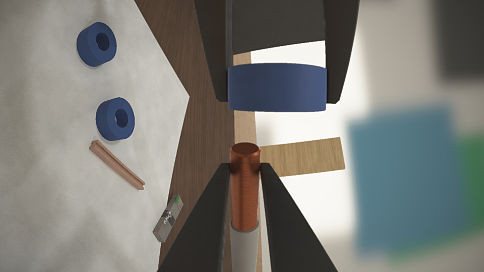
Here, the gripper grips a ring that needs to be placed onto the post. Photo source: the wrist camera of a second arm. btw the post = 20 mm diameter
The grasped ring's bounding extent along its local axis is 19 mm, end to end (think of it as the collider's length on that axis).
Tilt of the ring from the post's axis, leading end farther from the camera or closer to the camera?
Closer
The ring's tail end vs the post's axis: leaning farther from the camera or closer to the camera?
Farther
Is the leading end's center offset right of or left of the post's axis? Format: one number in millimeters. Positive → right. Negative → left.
17
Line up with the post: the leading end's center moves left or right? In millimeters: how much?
Left, 17 mm
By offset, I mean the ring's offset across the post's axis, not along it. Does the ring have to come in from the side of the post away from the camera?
No
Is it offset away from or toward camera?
Toward
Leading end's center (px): [277, 108]
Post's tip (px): [245, 148]
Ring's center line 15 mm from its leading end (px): [277, 76]
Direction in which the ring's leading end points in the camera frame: [0.01, 0.98, 0.19]
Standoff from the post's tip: 35 mm
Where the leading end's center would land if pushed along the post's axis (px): [273, 171]
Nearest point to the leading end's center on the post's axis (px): [245, 94]
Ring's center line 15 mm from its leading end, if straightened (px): [278, 76]
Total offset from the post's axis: 31 mm
